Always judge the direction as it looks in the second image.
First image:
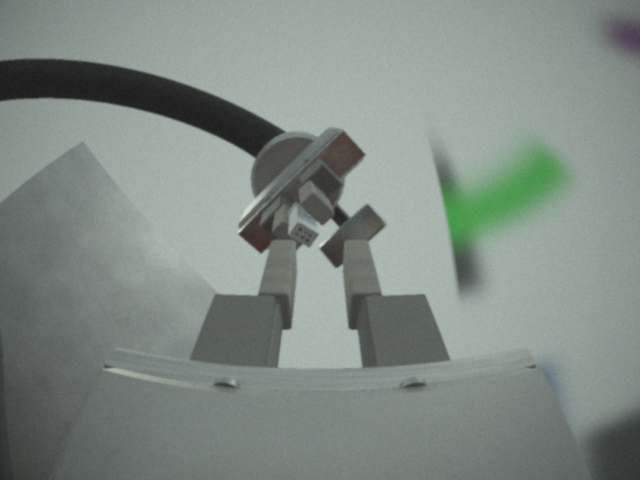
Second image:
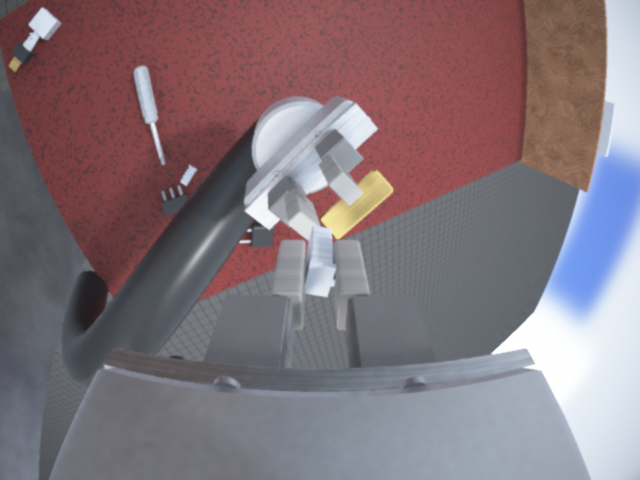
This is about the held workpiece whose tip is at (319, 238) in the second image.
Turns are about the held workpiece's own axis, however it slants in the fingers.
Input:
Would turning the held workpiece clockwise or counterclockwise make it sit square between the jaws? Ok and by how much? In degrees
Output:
12° counterclockwise
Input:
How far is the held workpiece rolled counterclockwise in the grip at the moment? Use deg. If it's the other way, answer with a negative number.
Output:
-12
